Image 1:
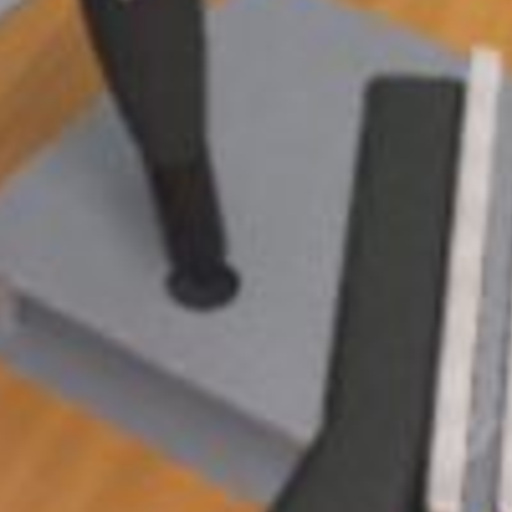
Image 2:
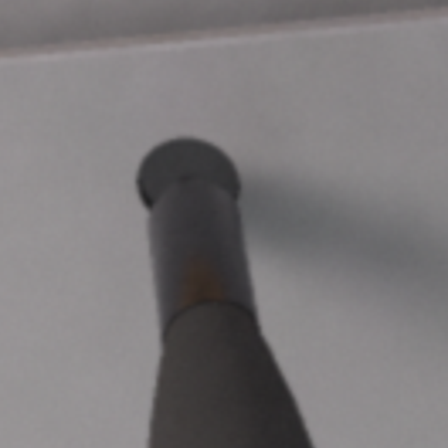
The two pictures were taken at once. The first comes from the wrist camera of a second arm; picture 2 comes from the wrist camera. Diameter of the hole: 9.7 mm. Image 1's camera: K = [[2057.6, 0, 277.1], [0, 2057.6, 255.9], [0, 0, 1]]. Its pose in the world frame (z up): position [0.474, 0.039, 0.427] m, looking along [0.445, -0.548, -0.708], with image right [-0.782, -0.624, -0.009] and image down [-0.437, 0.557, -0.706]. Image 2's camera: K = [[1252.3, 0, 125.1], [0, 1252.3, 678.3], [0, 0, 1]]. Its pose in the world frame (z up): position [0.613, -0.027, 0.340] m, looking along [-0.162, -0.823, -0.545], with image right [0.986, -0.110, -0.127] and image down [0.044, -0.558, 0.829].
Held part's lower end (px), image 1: x=203, y=278
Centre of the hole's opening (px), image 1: x=203, y=284
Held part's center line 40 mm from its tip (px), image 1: x=143, y=12
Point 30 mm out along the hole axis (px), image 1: x=194, y=107
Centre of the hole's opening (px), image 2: x=188, y=185
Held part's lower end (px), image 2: x=189, y=192
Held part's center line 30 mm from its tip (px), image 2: x=223, y=422
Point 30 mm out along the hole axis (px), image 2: x=150, y=414
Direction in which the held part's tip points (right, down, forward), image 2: [-0.06, -0.83, 0.56]
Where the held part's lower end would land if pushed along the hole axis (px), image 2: x=189, y=186
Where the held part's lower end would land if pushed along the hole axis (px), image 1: x=203, y=282
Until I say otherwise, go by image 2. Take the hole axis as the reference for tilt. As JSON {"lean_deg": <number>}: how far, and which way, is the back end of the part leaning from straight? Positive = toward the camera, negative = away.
{"lean_deg": 2}
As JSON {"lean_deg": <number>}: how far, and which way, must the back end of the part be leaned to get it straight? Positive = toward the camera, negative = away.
{"lean_deg": -2}
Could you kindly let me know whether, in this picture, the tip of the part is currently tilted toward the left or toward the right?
The tip is tilted toward the left.
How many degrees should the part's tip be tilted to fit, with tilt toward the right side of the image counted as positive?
11°
